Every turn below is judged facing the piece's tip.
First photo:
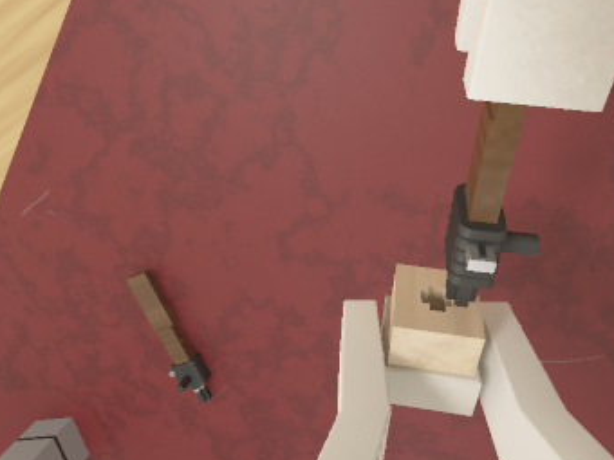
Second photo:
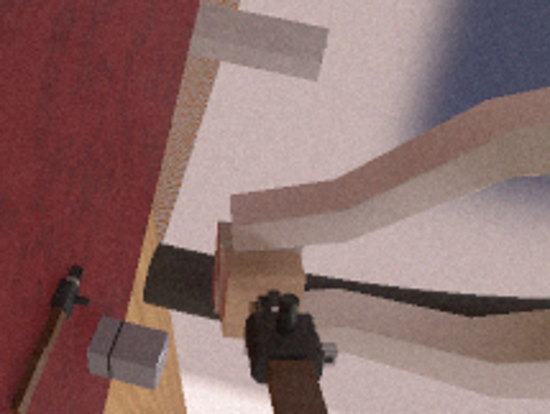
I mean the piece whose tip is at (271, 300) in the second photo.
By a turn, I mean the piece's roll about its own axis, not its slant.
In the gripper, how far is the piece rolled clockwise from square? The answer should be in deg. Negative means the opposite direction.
0
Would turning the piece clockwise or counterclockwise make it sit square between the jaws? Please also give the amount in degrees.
0 deg
